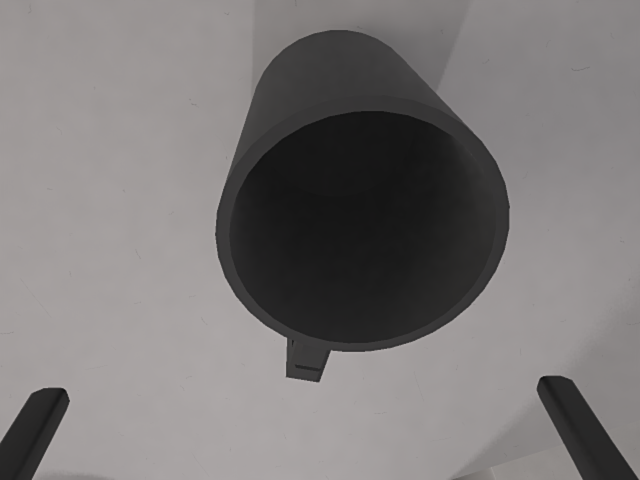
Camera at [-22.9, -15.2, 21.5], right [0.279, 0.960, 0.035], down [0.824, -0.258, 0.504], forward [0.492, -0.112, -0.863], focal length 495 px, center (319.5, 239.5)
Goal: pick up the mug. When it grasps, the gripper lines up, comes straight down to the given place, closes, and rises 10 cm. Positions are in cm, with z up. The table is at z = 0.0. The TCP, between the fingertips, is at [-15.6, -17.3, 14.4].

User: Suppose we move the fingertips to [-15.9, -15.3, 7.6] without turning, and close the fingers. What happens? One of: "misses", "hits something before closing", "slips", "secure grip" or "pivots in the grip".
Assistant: secure grip

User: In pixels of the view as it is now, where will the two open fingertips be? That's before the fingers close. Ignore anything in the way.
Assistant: [212, 202] and [512, 199]

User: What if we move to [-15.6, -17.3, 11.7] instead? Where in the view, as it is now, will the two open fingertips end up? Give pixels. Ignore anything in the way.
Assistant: [112, 310] and [493, 303]

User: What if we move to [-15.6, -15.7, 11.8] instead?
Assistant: [173, 295] and [559, 288]

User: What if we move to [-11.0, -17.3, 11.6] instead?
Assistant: [190, 427] and [508, 418]
